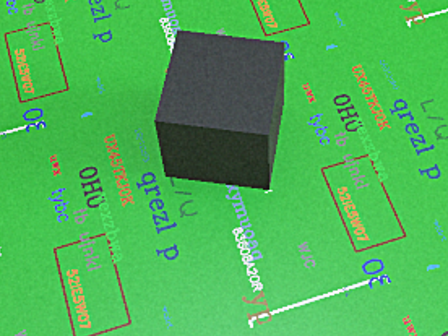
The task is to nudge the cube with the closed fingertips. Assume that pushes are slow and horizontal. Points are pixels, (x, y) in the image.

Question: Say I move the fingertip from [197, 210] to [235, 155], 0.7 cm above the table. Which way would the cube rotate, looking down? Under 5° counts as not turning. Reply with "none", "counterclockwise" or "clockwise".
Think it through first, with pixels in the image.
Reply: In the image, it goes mostly up.
The center of mass is at [223, 110]. Projected to the push's height, it's at [225, 132].
The push's line passes right of the center of mass.
Pushing up, right of the center of mass, turns it counterclockwise.
Answer: counterclockwise
